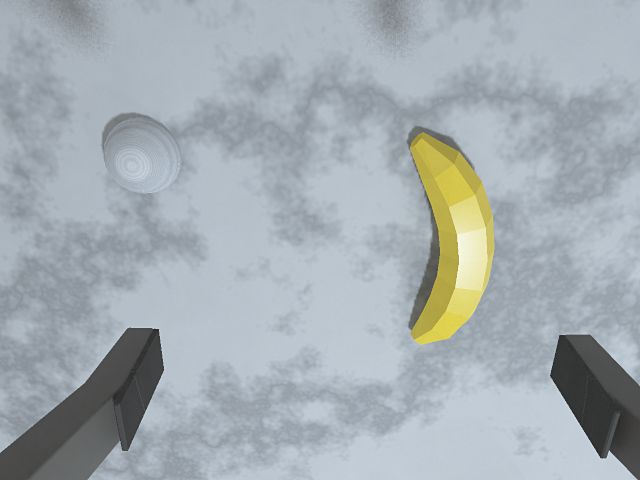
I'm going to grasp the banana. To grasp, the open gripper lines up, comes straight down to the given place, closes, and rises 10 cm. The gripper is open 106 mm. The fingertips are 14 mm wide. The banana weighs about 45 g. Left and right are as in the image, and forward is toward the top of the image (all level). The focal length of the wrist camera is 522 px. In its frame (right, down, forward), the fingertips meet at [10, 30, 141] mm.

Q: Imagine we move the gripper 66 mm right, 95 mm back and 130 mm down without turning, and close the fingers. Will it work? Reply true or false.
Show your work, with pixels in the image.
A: Open fingertips: [363, 353] and [549, 356]
Their height above the table: 11 mm
Way in: clear.
Between the pads: nothing. They close 1 mm to the side of it.
Answer: false
